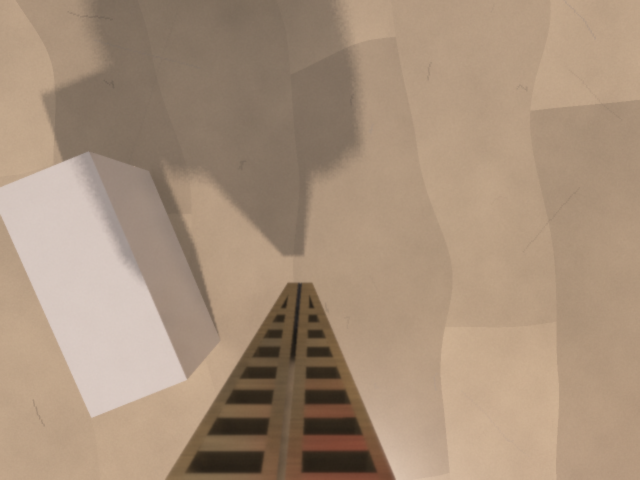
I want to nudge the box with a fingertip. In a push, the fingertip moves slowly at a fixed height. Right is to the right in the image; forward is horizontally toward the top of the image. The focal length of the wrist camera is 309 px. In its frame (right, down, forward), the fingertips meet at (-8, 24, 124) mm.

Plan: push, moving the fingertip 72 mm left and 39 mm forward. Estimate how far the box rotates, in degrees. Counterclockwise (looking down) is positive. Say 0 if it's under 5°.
16

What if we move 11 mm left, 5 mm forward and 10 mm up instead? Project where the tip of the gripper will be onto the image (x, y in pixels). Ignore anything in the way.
(269, 293)

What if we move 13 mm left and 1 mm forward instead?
(268, 296)
